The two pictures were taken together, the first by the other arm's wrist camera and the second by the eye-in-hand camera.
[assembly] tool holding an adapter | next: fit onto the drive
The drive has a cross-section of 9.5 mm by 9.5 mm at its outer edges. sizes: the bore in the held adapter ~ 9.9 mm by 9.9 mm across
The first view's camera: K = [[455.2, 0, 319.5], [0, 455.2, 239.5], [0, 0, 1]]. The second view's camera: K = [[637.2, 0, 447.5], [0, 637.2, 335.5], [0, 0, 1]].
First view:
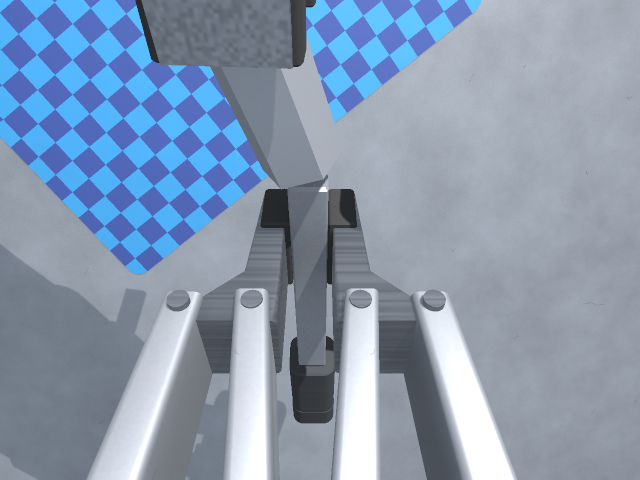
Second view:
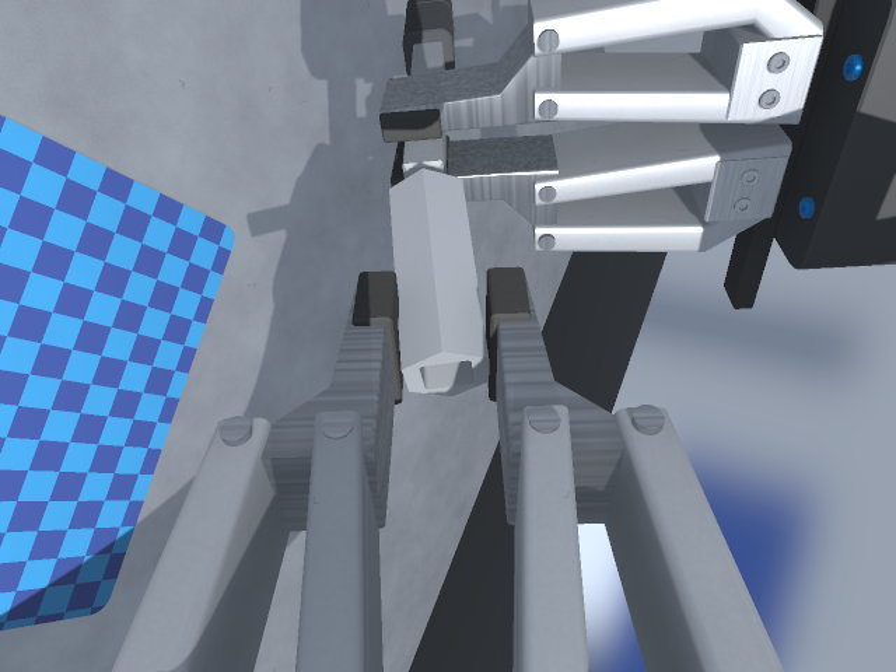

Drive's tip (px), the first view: (308, 176)
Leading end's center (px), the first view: (302, 160)
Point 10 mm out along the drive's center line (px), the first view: (307, 140)
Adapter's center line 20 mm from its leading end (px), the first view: (270, 83)
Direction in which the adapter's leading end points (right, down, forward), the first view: [0.28, 0.62, 0.73]
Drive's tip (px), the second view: (424, 182)
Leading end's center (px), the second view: (428, 197)
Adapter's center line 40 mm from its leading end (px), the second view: (444, 346)
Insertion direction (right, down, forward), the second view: [-0.01, -0.68, 0.73]
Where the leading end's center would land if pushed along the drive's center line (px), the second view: (428, 186)
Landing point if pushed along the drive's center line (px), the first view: (303, 178)
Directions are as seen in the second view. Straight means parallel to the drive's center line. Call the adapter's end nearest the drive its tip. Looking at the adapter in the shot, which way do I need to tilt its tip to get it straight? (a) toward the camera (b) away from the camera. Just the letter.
b
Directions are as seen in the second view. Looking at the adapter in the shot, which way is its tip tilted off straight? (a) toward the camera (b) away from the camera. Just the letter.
a
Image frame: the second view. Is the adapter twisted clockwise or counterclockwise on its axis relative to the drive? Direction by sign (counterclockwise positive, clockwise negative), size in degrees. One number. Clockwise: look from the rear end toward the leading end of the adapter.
1
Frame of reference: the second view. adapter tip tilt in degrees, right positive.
-6
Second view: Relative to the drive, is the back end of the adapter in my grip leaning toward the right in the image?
Yes
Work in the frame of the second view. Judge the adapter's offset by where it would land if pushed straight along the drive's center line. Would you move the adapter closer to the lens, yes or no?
Yes
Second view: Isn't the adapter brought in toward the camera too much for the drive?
No
